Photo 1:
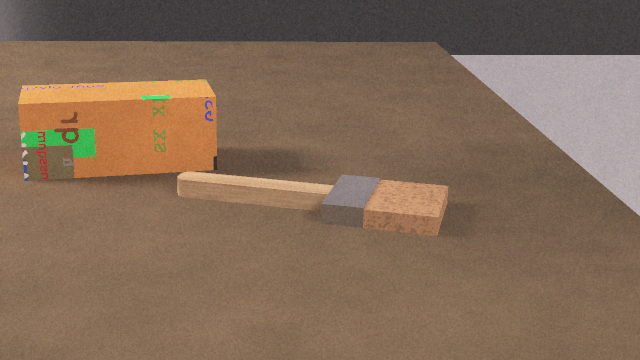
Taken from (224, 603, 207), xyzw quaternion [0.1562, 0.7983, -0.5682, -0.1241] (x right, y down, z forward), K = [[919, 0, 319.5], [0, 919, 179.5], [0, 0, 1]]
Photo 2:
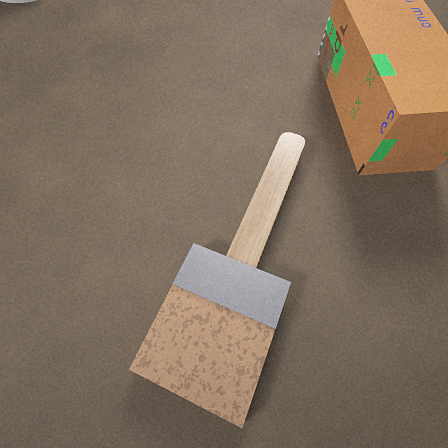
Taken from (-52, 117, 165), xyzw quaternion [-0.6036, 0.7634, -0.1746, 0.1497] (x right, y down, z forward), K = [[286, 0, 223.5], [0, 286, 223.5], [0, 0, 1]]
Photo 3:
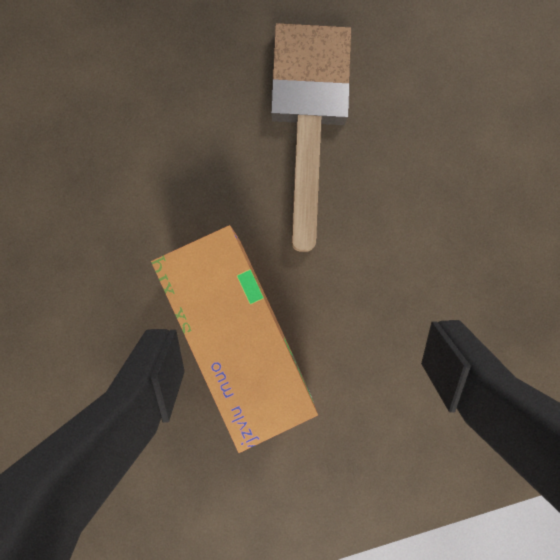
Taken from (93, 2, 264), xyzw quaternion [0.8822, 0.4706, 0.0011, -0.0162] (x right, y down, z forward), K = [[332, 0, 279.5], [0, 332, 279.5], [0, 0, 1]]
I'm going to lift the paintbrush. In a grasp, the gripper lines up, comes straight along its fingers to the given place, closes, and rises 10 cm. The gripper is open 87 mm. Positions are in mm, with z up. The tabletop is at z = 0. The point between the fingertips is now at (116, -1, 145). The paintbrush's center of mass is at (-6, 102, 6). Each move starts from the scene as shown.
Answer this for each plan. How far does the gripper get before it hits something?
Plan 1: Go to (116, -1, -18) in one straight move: About 87 mm
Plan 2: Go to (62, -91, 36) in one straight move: About 121 mm
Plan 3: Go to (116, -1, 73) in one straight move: All the way
